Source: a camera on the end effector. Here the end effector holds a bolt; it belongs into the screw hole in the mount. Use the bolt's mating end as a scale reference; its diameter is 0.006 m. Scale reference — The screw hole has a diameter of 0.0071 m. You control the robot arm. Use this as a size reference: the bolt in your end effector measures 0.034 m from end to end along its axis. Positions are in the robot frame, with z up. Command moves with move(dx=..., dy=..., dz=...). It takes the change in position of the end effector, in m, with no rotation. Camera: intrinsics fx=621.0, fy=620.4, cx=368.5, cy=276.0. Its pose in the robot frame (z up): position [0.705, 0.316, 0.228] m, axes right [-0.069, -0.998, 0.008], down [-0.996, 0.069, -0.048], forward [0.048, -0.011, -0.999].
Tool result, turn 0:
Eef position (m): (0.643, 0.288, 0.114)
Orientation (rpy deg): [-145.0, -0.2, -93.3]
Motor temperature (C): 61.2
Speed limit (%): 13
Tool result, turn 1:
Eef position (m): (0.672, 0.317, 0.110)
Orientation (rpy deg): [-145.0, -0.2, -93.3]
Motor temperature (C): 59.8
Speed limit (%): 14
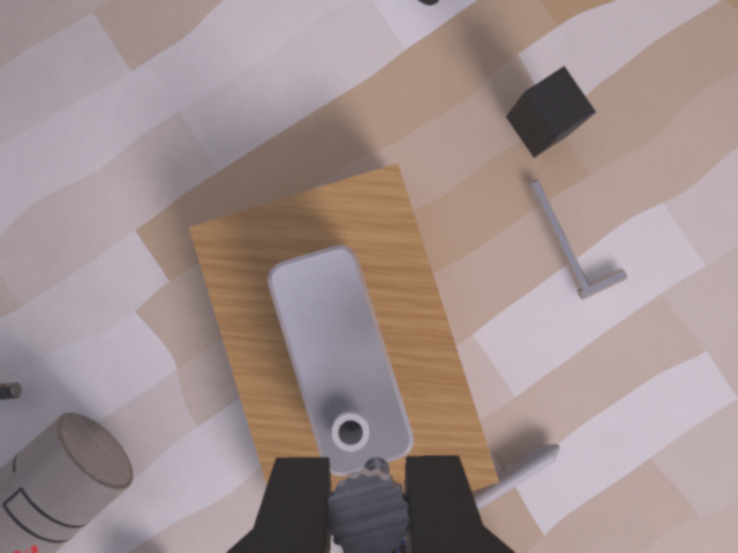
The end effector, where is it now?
(0.672, 0.317, 0.110)
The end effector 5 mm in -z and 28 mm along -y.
move(dx=0.000, dy=-0.028, dz=-0.005)
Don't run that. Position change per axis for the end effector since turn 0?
(0.029, 0.029, -0.004)
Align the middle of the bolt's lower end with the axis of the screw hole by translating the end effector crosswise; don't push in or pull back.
move(dx=0.001, dy=0.007, dz=0.000)
